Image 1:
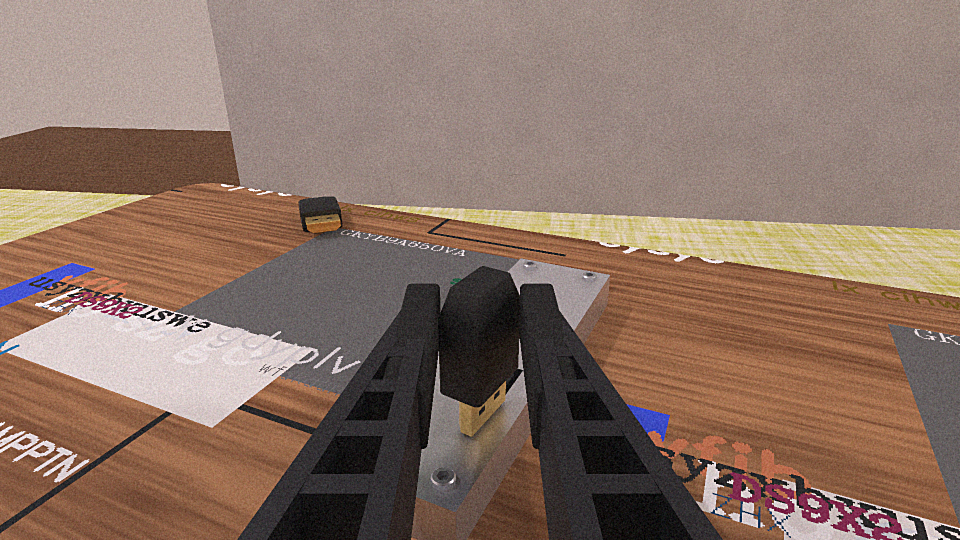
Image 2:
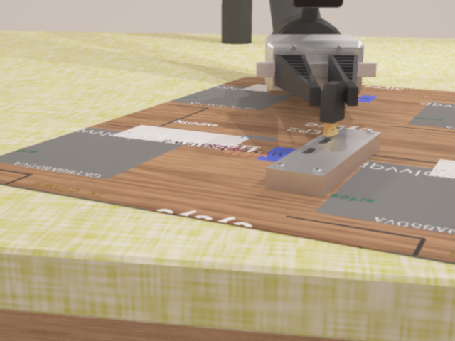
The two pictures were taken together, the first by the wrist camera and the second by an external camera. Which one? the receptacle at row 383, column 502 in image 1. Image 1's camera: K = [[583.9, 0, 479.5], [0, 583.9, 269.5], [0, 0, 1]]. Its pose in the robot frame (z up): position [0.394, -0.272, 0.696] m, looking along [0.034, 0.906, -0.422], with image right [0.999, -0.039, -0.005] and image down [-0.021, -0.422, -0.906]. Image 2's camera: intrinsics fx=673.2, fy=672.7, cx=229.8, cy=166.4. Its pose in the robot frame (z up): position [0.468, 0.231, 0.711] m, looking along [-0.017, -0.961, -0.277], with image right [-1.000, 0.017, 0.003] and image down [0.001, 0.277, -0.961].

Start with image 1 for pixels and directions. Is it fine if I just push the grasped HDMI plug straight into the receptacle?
Not yet. Twist the grasped HDMI plug 6° counterclockwise, as seen from its tail end. Shift the grasped HDMI plug 4.9 mm right and 12.4 mm away from the camera. Then guide it straight in.
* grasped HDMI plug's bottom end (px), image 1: (480, 415)
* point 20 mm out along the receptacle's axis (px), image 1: (503, 308)
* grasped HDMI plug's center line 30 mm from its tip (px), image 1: (480, 291)
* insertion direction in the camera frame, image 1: [0.00, 0.91, 0.42]
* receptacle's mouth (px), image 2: (325, 140)
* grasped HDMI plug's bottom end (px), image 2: (331, 135)
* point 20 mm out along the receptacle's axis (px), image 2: (326, 108)
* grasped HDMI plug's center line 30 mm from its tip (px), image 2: (333, 86)
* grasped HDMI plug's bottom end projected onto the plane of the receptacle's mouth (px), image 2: (331, 136)
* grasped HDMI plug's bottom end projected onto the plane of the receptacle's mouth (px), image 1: (480, 417)
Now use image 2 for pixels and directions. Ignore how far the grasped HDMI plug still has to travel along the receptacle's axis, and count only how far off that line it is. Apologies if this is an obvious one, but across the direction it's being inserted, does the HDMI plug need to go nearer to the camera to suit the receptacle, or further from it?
nearer
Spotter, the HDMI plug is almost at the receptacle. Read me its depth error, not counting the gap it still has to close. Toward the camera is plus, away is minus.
-12.9 mm
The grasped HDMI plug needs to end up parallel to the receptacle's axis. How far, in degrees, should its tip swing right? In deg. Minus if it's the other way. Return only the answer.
-1
